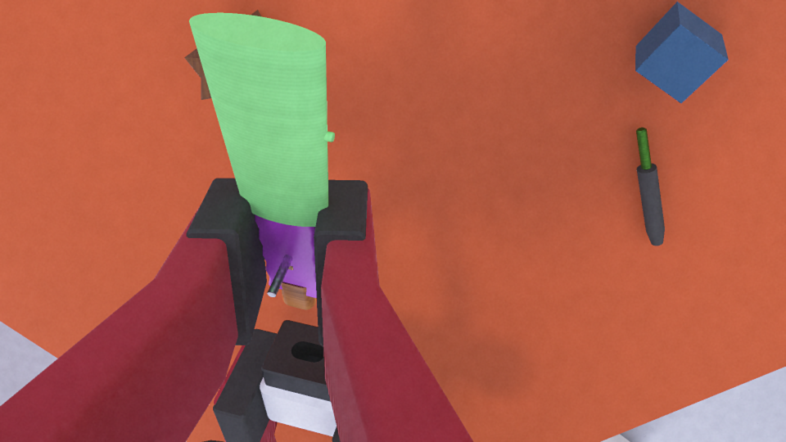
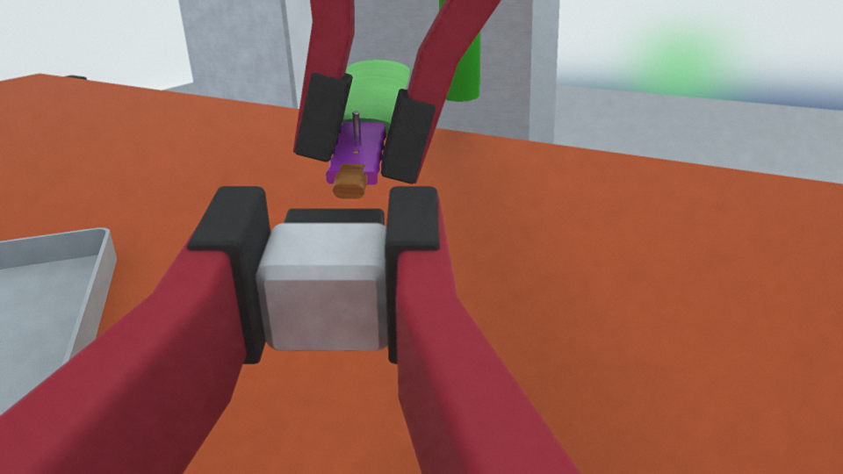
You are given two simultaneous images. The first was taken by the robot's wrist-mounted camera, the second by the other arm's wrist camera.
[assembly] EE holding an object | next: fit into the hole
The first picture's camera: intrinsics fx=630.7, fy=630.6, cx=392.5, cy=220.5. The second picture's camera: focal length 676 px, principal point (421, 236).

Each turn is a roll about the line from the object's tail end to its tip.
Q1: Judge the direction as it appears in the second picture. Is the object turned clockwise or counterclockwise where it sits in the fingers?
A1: counterclockwise

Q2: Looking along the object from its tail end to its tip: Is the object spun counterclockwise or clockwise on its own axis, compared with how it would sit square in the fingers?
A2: clockwise

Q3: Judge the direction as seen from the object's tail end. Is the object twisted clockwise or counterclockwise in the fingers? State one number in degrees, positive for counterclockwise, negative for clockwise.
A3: -15

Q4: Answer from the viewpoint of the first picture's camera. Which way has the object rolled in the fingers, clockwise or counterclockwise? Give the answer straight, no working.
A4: clockwise
